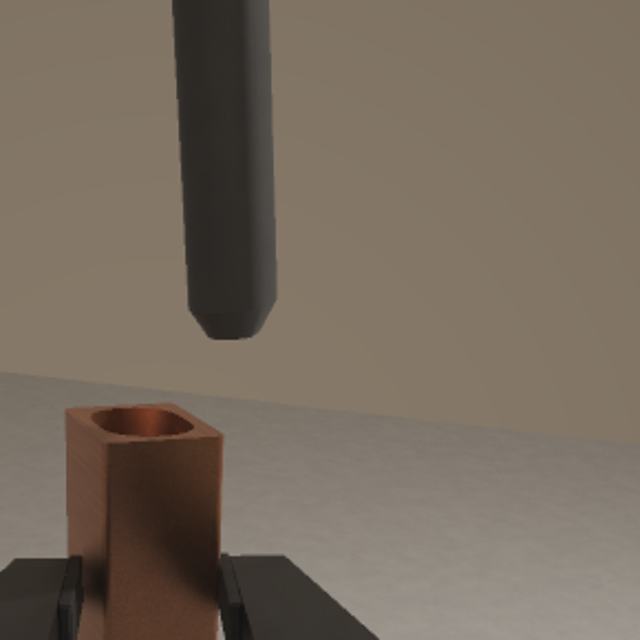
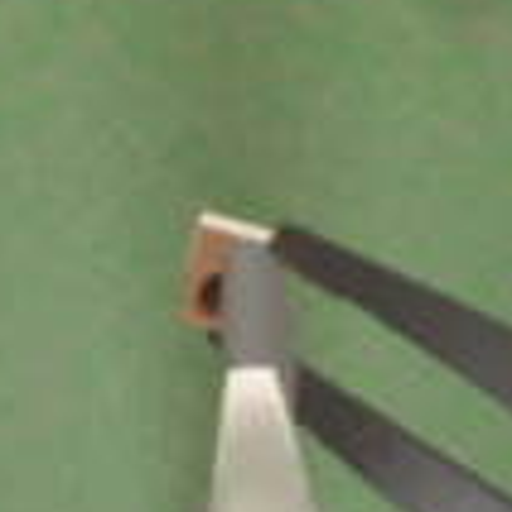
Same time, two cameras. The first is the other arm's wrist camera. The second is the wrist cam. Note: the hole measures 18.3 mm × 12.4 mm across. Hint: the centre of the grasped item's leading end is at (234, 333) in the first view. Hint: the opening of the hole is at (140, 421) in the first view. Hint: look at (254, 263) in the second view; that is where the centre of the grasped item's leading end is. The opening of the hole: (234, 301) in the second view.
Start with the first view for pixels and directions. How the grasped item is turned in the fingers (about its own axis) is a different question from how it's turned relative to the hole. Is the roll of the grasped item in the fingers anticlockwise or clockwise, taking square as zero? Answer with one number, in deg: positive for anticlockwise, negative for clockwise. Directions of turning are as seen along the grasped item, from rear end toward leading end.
+31

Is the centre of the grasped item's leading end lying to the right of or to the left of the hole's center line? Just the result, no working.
right

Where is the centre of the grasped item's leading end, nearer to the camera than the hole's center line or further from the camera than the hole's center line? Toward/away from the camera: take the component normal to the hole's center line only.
further

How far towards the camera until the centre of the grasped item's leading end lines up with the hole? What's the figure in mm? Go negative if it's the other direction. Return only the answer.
+3.9

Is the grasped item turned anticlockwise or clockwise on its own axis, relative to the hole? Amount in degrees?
clockwise, 36°

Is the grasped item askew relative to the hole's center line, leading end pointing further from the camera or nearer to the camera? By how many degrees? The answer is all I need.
further, 2°

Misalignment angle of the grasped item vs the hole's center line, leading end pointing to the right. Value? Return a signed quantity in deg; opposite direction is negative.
+4

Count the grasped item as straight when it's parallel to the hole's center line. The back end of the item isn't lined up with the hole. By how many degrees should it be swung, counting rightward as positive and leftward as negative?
+4°
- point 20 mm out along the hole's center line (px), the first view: (142, 268)
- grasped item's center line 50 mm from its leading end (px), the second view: (258, 352)
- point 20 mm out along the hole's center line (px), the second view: (236, 327)
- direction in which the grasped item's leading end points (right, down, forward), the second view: [0.05, -0.29, 0.95]
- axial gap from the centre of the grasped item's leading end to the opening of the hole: 11.4 mm
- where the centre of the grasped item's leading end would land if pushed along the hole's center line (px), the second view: (252, 251)
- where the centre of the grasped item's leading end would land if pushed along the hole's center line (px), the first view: (232, 416)
